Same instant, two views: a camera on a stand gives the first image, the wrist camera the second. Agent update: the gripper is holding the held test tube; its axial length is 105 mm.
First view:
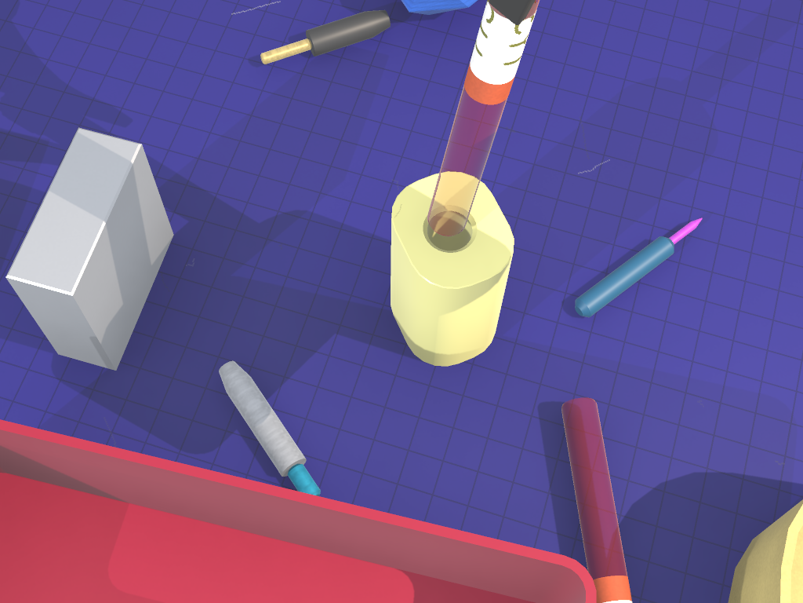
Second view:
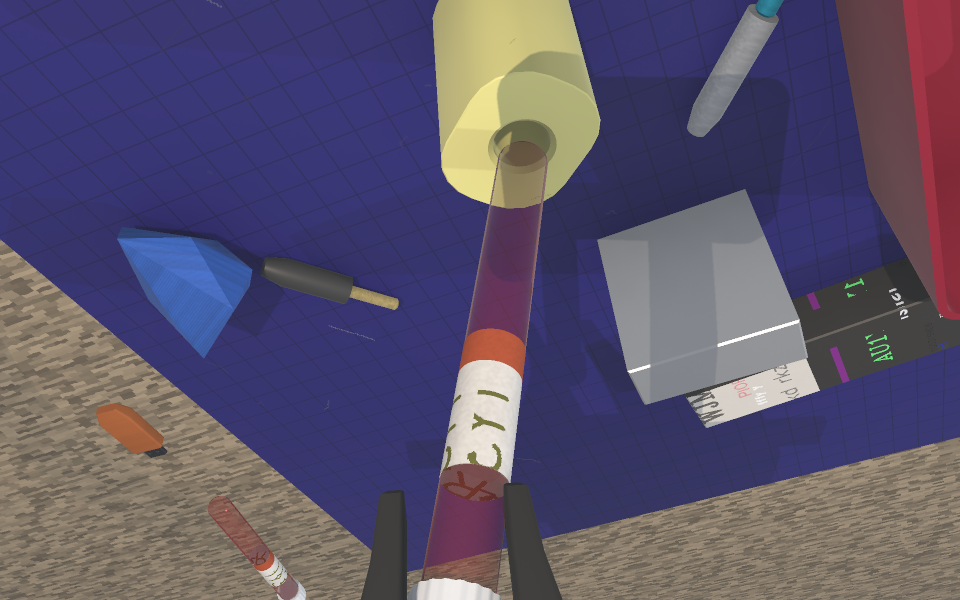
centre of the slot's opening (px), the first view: (450, 228)
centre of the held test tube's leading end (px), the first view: (446, 221)
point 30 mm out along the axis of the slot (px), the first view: (456, 170)
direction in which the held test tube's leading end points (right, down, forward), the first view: [-0.15, 0.55, 0.82]
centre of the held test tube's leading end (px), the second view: (523, 159)
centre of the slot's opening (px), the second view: (522, 147)
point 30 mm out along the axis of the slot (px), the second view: (538, 247)
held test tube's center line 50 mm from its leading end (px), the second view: (496, 339)
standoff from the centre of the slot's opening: 2 mm
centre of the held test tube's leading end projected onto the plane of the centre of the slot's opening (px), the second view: (522, 152)
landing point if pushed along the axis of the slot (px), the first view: (445, 225)
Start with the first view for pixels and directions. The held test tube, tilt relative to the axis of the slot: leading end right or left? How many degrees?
left, 7 degrees
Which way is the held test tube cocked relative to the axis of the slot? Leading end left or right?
left
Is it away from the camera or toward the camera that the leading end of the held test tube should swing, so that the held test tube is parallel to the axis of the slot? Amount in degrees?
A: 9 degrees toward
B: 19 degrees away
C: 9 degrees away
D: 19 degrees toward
C
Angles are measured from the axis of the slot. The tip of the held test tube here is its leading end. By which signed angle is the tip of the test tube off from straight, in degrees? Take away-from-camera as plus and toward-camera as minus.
-9°
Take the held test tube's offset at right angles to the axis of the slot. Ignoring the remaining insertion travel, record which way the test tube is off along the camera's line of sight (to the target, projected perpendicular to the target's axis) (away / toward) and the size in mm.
Away, 1 mm
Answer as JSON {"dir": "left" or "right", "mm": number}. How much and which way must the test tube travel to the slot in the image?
{"dir": "right", "mm": 1}
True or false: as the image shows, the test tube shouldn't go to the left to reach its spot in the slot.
True
